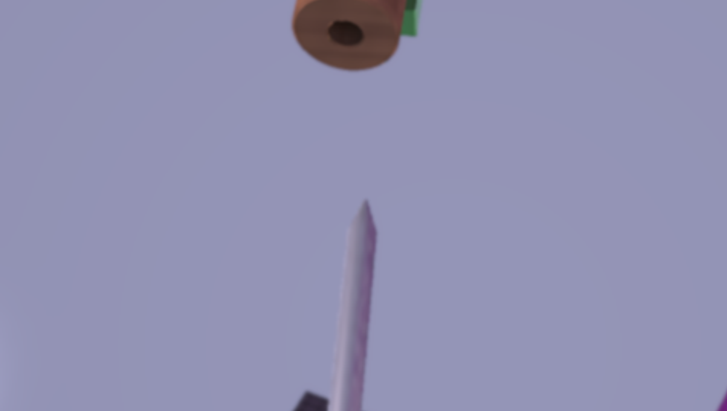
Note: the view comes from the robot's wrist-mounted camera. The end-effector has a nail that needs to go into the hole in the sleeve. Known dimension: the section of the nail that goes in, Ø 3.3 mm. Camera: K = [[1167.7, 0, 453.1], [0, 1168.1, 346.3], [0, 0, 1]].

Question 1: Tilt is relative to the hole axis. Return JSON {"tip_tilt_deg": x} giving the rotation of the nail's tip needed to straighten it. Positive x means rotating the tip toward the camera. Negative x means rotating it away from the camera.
{"tip_tilt_deg": 8}
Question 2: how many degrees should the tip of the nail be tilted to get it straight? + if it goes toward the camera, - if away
+8°
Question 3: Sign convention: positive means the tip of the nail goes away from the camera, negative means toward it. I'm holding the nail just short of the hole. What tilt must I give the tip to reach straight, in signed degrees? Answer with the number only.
-8
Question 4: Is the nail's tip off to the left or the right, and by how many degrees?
The left, 2°
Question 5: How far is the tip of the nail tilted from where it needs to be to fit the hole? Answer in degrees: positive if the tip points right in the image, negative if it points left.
-2°
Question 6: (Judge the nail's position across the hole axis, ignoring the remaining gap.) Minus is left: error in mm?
5.7 mm
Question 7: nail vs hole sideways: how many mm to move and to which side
5.7 mm, left
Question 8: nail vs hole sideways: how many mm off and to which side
5.7 mm, right
